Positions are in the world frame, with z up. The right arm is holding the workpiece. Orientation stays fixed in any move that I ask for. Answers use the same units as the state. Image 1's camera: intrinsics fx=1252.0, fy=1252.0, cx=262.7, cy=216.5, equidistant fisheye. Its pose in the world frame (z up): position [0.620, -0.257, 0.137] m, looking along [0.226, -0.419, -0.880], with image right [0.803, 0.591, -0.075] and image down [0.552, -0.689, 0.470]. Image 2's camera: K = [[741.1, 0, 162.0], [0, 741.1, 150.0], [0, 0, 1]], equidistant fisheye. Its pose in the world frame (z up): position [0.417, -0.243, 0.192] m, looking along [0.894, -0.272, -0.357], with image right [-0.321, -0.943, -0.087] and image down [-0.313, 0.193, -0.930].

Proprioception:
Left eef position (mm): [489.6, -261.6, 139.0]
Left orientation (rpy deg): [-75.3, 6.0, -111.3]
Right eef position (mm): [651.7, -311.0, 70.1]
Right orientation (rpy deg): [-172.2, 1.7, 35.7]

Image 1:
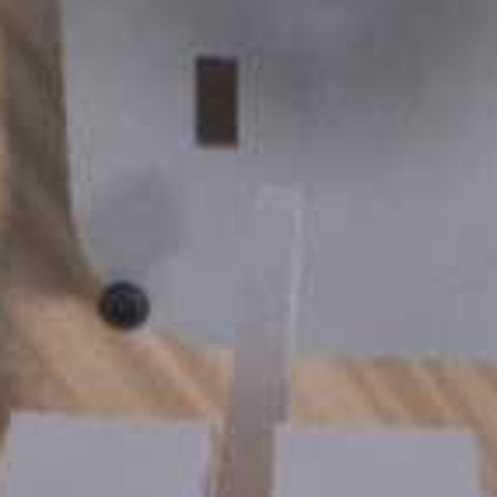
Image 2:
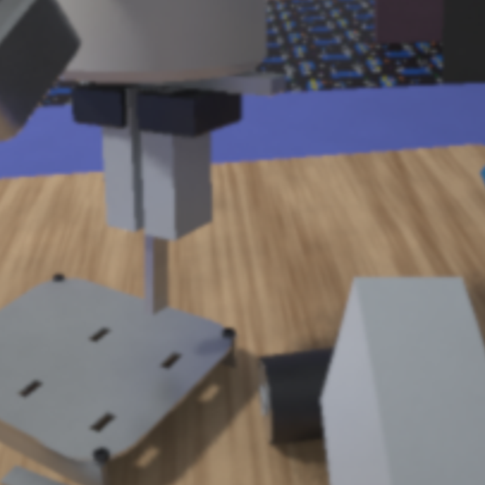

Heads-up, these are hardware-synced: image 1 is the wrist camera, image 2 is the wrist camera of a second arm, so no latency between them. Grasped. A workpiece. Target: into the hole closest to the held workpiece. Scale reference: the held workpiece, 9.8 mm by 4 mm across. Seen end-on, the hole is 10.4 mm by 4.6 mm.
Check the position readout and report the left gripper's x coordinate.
489.6
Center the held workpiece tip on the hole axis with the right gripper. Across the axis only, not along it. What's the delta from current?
[-8.8, -1.3, 0.0]
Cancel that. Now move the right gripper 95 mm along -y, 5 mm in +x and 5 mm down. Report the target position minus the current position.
[5.0, -95.0, -5.0]
